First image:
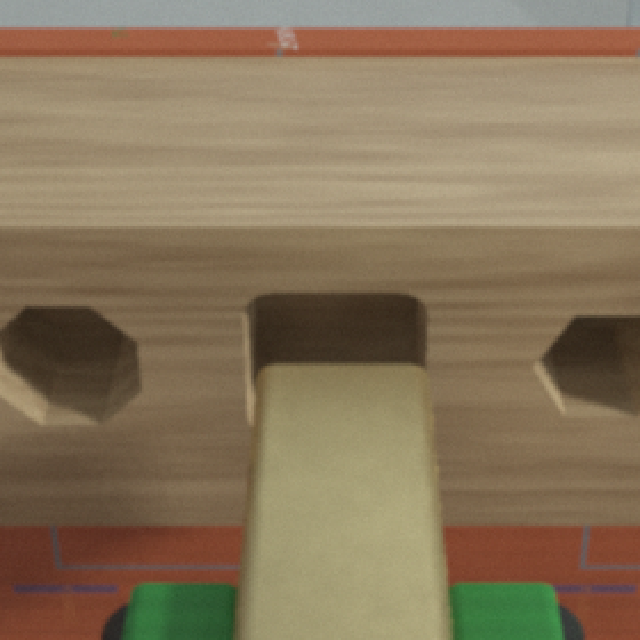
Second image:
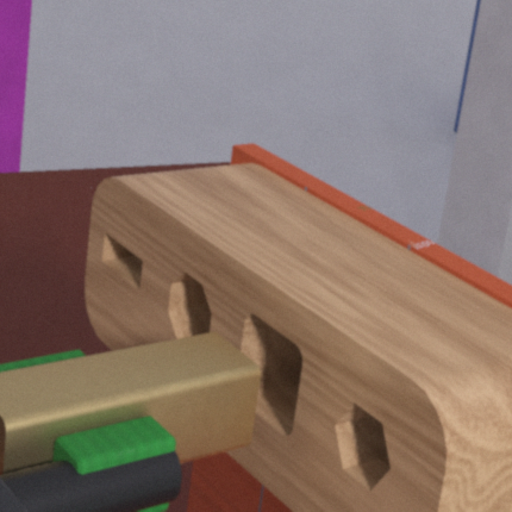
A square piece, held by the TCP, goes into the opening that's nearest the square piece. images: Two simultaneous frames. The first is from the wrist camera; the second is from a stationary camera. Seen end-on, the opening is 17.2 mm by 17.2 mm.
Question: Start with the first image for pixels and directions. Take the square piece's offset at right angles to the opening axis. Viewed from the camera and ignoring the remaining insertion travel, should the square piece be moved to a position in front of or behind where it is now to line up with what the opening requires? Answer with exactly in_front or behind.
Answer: in_front

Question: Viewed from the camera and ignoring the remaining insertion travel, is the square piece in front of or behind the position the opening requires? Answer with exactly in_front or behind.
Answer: behind

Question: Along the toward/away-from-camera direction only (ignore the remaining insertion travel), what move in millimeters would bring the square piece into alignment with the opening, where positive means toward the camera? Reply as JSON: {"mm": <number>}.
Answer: {"mm": 1}

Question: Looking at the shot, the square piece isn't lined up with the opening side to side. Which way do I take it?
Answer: Left

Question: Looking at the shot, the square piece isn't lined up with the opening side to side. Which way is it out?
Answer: Right
